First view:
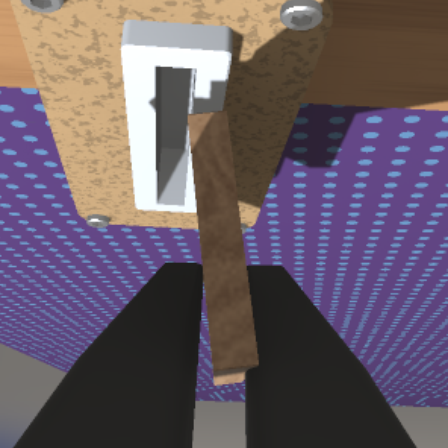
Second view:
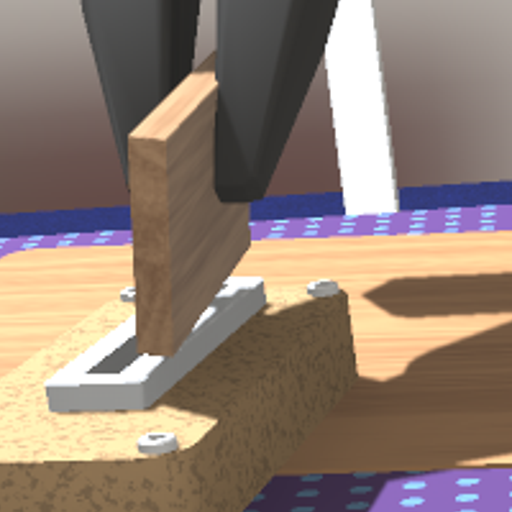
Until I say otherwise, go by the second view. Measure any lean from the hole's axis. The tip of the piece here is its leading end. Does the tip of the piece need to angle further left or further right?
Further right

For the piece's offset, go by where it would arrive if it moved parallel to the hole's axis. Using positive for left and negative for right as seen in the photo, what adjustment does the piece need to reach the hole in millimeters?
+7.3 mm

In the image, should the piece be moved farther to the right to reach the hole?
No

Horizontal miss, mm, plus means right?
7.3 mm

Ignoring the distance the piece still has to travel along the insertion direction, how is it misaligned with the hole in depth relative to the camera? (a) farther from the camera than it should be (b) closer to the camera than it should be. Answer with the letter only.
b

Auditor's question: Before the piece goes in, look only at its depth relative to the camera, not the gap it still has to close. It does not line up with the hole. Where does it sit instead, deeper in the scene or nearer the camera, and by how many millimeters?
Nearer the camera, 2.4 mm

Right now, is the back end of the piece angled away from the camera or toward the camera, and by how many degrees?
Toward the camera, 6 degrees

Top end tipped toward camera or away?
toward
